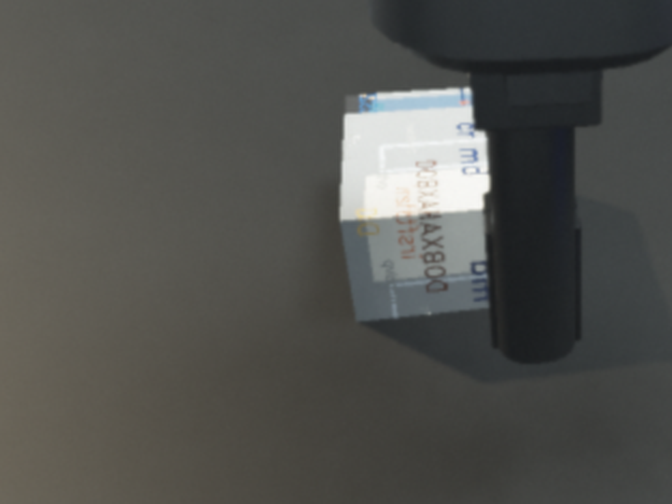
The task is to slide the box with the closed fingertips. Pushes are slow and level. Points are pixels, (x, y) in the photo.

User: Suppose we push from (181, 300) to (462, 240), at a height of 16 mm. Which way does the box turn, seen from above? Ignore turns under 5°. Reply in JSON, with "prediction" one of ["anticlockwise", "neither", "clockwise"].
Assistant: {"prediction": "anticlockwise"}
